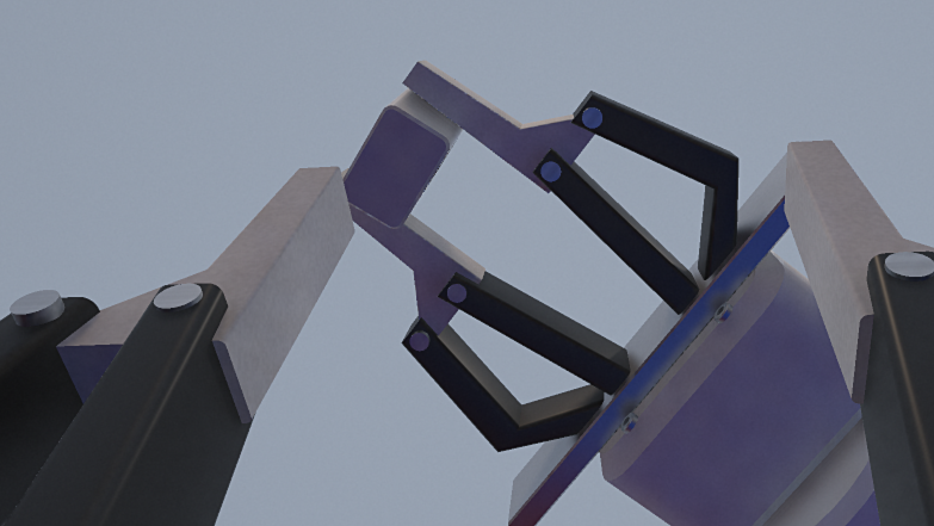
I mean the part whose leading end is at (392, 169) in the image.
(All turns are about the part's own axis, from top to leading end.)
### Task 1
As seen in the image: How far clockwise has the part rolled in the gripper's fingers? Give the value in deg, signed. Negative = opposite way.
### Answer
-4.6
